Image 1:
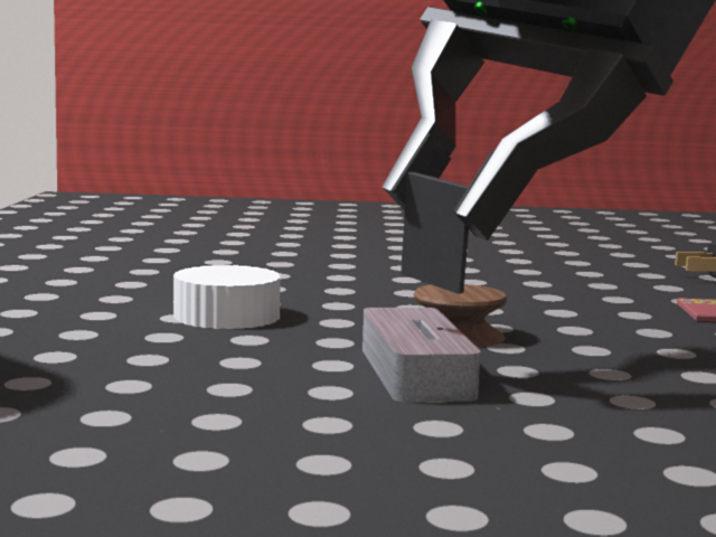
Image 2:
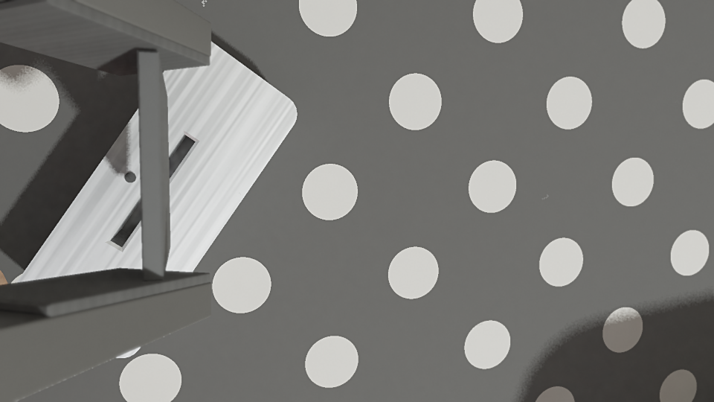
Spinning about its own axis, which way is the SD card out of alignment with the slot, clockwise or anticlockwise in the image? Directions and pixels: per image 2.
It's out anticlockwise.
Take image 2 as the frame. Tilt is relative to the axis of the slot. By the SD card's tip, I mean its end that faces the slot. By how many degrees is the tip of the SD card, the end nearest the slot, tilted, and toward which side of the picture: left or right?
4° to the left
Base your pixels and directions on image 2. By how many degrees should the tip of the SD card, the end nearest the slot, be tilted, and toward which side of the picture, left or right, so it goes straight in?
4° to the right
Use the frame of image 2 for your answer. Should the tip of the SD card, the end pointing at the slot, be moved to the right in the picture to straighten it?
Yes
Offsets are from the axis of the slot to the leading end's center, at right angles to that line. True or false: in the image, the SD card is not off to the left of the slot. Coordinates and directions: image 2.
True
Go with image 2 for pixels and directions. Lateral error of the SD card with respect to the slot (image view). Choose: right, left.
Right
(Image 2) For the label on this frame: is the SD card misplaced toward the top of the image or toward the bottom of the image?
Top
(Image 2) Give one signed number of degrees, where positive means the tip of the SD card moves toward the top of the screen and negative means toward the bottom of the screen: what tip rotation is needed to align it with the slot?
5
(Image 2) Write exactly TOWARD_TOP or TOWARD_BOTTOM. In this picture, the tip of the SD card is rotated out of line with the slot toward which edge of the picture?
TOWARD_BOTTOM
